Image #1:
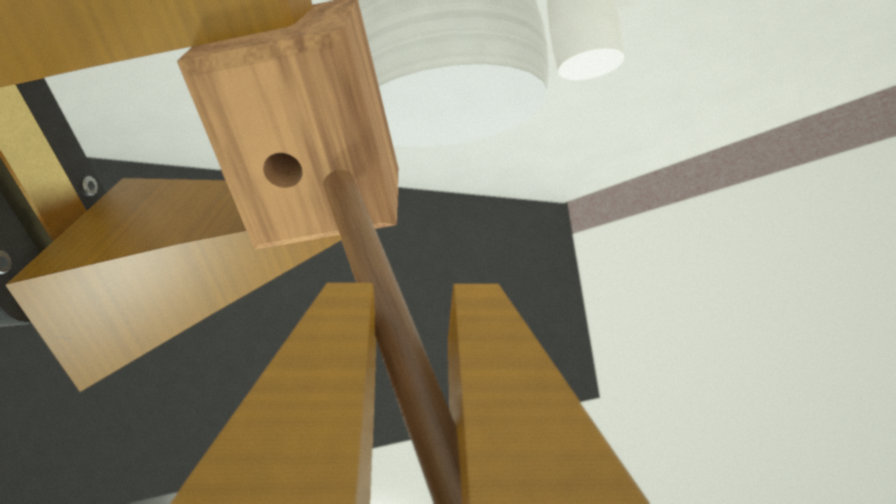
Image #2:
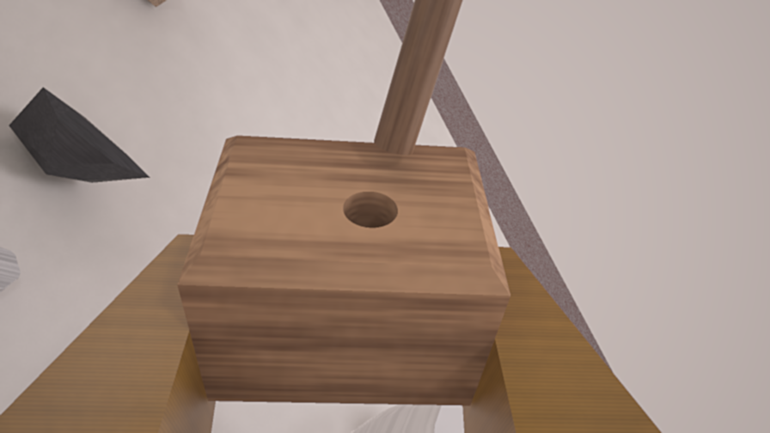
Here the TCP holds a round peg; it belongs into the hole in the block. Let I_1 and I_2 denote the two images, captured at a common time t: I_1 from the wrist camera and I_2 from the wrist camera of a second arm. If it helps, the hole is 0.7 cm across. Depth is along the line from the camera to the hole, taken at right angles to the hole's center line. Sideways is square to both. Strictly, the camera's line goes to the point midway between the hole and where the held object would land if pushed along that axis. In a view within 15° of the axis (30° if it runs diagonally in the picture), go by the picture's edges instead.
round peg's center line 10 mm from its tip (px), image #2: (415, 74)
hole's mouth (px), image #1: (282, 170)
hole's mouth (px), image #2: (370, 209)
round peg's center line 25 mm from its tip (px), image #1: (375, 278)
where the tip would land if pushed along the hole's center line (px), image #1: (340, 175)
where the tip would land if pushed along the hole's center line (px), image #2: (391, 163)
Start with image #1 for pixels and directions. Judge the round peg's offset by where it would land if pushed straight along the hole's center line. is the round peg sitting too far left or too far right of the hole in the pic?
too far right
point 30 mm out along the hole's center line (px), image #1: (245, 265)
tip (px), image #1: (338, 183)
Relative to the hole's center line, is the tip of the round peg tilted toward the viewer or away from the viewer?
toward
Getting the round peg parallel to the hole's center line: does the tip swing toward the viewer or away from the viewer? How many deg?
away, 2.7°
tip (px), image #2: (393, 146)
